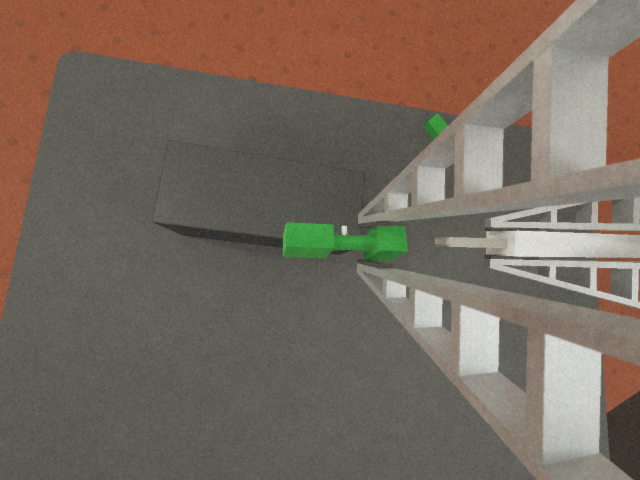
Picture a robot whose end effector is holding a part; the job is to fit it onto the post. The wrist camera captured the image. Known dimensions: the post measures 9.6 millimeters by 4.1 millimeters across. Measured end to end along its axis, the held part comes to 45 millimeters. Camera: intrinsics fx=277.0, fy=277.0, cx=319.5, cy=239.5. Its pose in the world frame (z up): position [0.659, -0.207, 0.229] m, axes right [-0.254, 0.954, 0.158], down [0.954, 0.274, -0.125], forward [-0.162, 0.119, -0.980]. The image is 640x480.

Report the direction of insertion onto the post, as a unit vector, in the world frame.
[-0.26, 0.96, -0.07]
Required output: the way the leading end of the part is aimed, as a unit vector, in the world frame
[-0.25, 0.97, -0.05]
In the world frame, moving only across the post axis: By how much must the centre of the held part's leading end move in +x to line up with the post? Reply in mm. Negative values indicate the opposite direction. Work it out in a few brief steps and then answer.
Move down in the image ≈ -1.5 mm, along [0.96, 0.25, -0.13]
Move away from the camera ≈ 4.6 mm, along [-0.10, -0.10, -0.99]
x: -1.5 × 0.96 + 4.6 × -0.1 = -1.9 mm
Final answer: -1.9
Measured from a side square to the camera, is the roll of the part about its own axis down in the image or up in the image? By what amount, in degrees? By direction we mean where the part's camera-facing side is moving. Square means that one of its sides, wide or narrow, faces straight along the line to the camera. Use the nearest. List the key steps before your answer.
Across its leading end, its midline runs from [395, 232] to [398, 256]
Square to the camera, that would run from [397, 231] to [396, 257]
So it's rolled about 18° up in the image
Final answer: Up, 18 deg
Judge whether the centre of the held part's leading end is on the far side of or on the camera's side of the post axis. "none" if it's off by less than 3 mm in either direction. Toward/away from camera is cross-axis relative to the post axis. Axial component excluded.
Camera's side
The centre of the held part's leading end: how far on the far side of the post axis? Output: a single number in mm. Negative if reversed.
-4.6
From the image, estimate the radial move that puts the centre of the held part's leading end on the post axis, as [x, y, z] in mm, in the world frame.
[-1.9, -0.8, -4.4]
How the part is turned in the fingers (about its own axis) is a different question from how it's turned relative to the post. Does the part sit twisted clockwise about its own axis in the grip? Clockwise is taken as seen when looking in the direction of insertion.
No
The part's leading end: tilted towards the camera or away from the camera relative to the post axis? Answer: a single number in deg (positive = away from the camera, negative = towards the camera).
-1
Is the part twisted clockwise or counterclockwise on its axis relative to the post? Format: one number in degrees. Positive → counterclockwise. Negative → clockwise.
19
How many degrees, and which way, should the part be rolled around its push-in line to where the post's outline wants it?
19° clockwise.
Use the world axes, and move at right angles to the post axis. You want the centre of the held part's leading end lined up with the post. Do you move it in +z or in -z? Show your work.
Move down in the image ≈ -1.5 mm, along [0.96, 0.25, -0.13]
Move away from the camera ≈ 4.6 mm, along [-0.10, -0.10, -0.99]
z: -1.5 × -0.13 + 4.6 × -0.99 = -4.4 mm
Final answer: -z
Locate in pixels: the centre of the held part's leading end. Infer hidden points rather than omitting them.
[397, 244]
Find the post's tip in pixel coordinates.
[440, 241]
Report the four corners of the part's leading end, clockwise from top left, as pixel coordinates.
[387, 238], [405, 225], [408, 251], [390, 261]
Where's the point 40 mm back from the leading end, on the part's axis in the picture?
[298, 241]
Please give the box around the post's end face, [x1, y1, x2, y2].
[434, 239, 446, 244]
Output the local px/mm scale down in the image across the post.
2.3
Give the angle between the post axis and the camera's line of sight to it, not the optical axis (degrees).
53 deg
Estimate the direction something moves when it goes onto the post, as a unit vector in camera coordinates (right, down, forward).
[0.97, 0.02, 0.23]
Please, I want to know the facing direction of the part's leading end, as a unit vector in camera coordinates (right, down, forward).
[0.98, 0.03, 0.20]
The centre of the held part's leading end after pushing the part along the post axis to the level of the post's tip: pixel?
[447, 245]
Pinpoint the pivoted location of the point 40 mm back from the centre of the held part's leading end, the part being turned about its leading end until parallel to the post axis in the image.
[298, 242]
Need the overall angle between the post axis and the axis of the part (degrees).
1 deg
